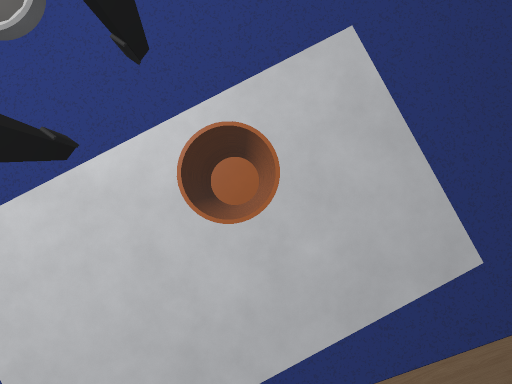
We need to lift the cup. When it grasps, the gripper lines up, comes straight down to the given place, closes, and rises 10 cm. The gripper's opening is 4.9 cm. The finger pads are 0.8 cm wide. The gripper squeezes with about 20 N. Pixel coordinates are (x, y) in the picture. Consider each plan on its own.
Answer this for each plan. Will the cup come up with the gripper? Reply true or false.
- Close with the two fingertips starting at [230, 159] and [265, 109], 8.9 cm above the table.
false
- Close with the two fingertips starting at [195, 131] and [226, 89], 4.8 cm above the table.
false
